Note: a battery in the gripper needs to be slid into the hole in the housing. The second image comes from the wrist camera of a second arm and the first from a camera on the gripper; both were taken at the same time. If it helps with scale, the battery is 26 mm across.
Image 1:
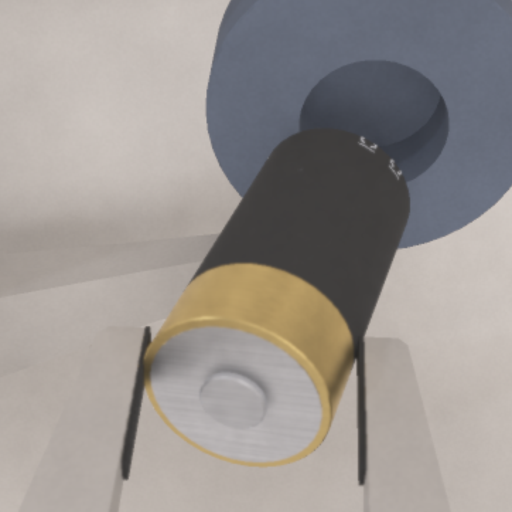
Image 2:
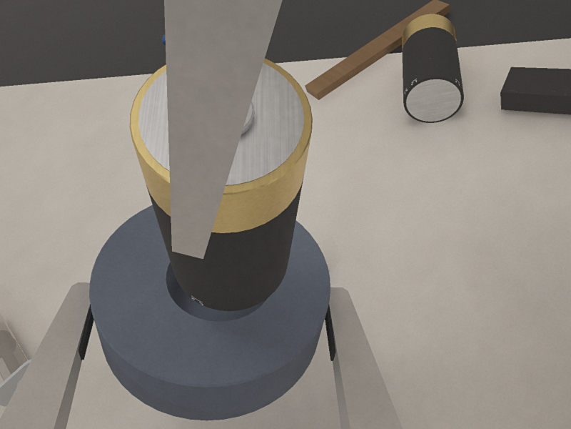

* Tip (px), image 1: x=336, y=194
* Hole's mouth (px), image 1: x=374, y=127
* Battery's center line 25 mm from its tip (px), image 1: x=292, y=282
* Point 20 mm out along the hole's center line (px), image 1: x=378, y=188
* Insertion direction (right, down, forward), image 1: [-0.07, -0.55, 0.83]
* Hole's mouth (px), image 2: x=220, y=275
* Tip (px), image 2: x=230, y=255
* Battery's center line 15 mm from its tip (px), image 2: x=228, y=225
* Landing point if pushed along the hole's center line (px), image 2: x=228, y=299
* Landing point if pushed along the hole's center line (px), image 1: x=335, y=141

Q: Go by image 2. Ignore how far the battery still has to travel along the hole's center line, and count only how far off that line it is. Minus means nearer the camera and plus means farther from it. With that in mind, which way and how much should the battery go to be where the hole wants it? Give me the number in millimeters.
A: +7.3 mm

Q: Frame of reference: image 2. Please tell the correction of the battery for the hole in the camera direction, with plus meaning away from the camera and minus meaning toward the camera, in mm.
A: +7.3 mm

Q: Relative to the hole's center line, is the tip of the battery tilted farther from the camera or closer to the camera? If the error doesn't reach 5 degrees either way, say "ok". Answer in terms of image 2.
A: Farther

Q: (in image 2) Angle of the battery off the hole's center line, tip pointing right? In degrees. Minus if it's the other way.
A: 3

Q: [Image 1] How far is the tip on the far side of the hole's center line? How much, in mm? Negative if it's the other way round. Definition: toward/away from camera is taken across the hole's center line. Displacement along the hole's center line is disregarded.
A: 2.7

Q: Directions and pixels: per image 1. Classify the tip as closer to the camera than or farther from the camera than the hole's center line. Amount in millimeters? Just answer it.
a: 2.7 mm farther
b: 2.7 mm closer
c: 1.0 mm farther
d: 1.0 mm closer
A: a
